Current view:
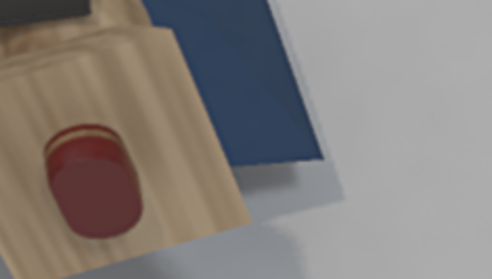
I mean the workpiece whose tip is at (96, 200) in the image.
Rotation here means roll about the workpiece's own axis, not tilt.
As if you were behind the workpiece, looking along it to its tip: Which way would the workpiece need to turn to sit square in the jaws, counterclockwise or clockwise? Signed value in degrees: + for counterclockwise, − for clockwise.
9
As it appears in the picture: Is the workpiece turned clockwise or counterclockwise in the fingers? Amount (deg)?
counterclockwise, 9°
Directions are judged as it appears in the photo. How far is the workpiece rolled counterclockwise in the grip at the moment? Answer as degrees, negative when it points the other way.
9
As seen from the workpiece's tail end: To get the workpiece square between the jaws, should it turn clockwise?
no
